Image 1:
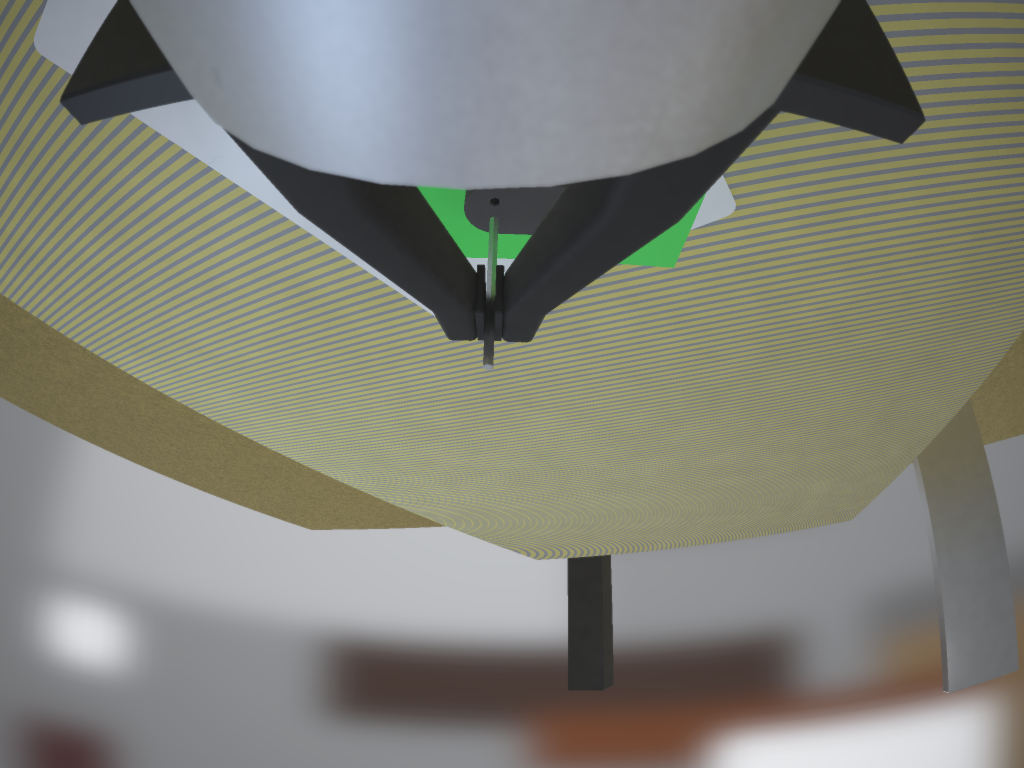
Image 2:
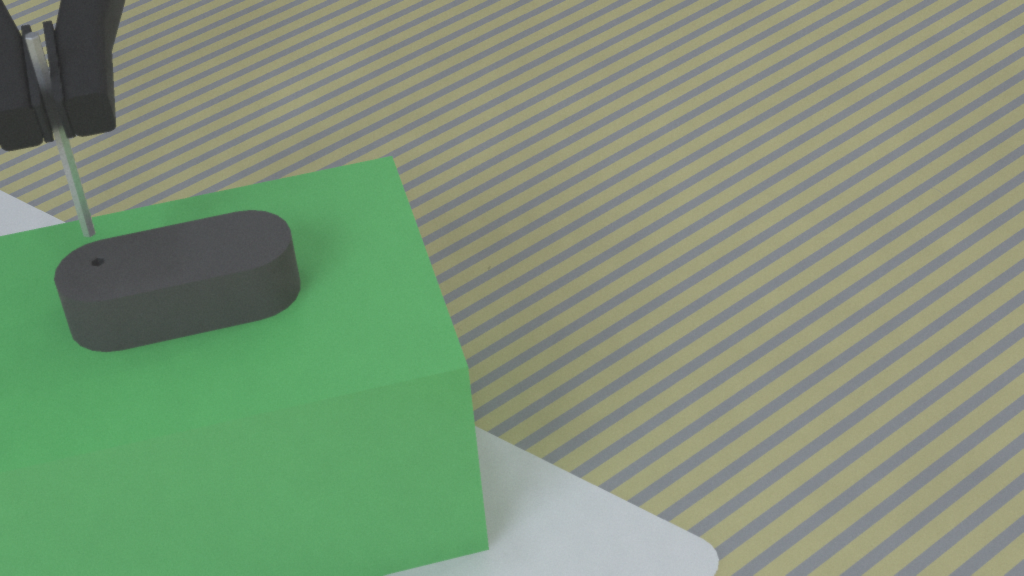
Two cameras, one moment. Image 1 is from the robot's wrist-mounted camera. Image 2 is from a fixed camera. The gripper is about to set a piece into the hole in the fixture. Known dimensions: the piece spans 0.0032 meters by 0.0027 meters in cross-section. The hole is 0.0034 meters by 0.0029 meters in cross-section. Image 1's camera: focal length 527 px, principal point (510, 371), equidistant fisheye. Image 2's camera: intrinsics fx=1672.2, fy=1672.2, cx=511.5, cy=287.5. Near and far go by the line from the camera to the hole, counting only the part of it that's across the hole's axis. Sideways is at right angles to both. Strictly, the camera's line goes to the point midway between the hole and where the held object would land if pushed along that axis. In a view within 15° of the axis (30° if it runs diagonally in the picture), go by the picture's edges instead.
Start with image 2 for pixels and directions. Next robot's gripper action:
It's lined up and straight, so guide it straight in.

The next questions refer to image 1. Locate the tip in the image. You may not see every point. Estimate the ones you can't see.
(494, 219)

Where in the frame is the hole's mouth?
(495, 202)

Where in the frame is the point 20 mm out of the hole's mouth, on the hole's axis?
(493, 247)

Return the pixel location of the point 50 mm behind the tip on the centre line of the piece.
(488, 356)

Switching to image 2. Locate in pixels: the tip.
(89, 233)

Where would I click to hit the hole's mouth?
(97, 261)

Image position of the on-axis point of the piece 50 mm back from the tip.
(35, 48)

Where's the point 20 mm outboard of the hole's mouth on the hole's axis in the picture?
(77, 192)

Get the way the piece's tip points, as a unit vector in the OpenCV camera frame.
[0.07, 0.76, 0.64]

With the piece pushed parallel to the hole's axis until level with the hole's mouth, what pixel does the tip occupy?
(97, 261)

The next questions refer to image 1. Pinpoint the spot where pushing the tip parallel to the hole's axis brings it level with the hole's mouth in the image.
(495, 202)
